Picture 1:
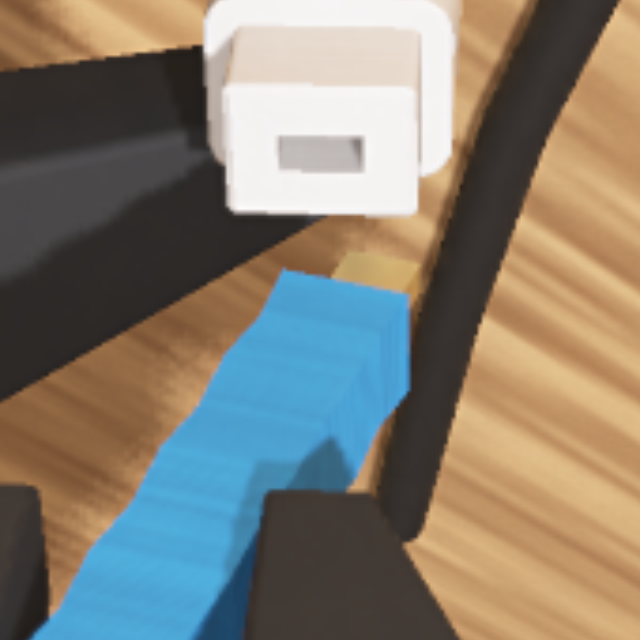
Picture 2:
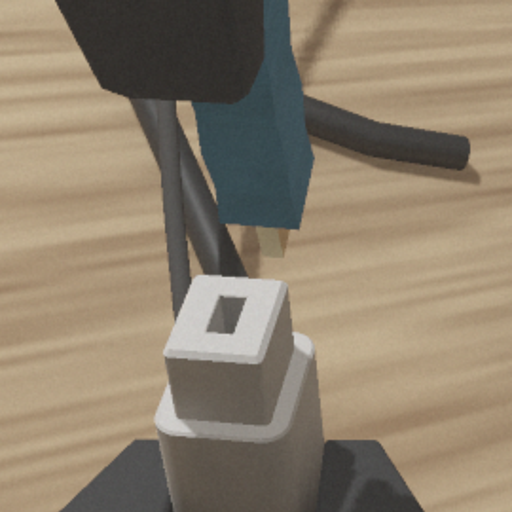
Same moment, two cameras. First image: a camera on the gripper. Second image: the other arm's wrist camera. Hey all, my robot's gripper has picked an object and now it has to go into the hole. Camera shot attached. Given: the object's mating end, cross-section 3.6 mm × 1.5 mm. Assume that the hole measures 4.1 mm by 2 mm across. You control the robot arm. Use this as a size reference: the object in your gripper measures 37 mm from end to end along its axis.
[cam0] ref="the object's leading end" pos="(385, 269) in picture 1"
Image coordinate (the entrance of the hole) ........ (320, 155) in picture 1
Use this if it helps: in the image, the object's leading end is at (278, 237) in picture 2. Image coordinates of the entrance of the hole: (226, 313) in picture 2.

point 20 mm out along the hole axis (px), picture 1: (288, 399)
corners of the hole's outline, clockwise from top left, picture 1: (276, 136), (363, 138), (363, 174), (278, 172)
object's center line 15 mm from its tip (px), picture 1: (267, 453)
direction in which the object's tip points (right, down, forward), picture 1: [0.33, -0.61, 0.72]
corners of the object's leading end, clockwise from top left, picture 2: (272, 216), (293, 218), (284, 259), (263, 257)
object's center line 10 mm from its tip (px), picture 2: (257, 143)
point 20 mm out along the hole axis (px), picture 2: (187, 58)
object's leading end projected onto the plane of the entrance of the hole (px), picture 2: (283, 288)
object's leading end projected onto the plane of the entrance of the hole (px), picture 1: (390, 218)
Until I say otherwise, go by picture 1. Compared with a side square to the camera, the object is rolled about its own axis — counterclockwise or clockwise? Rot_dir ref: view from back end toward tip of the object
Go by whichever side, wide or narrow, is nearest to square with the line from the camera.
counterclockwise
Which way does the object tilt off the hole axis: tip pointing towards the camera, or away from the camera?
towards
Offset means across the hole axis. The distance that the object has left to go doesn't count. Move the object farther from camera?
No
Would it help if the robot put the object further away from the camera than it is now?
No
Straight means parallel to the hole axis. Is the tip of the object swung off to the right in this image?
Yes.
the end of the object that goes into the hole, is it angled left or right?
right
